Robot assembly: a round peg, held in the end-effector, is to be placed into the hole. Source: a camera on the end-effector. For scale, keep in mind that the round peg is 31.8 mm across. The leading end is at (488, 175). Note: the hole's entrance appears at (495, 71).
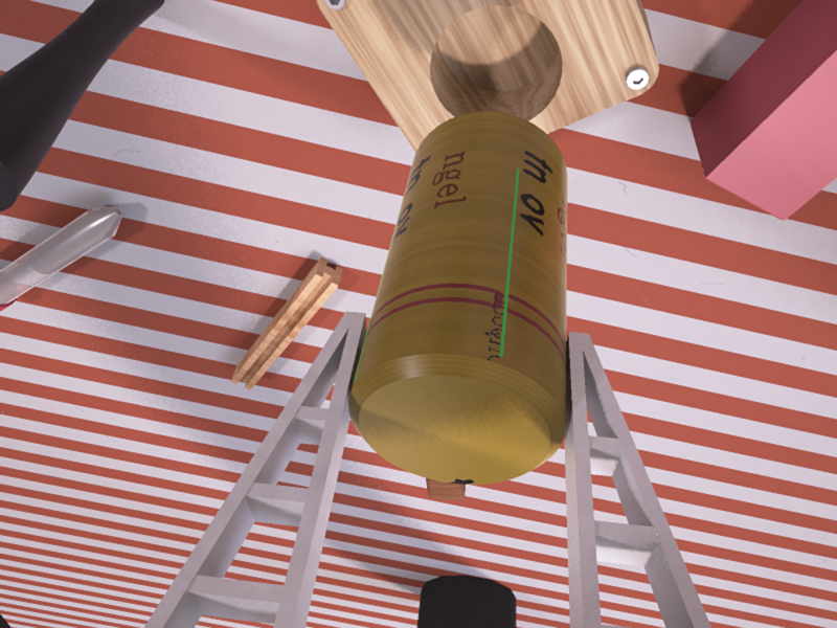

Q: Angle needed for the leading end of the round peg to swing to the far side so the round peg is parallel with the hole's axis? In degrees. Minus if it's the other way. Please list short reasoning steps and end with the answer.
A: If it were straight, the round peg would be seen about 36° from end-on
It's seen about 36° from end-on
Its tail end leans 36 - 36 = 0°
=> 0

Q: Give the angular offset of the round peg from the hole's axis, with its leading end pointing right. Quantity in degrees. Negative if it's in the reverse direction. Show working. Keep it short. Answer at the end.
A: Leading end at (488, 175)
50 mm back along its center line: (462, 362)
If it were straight, that would be at (474, 363)
The difference has a component of 11.7 px left
At about 6.37 px/mm, that's 11.7 / 6.37 = 1.8 mm
Its tail end leans asin(1.8 / 50) = 2° that way, so its leading end points right
=> +2
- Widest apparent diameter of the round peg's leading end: 135 px
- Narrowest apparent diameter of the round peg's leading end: 111 px
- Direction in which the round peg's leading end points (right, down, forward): [0.15, -0.73, 0.67]
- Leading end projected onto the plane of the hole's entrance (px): (496, 71)
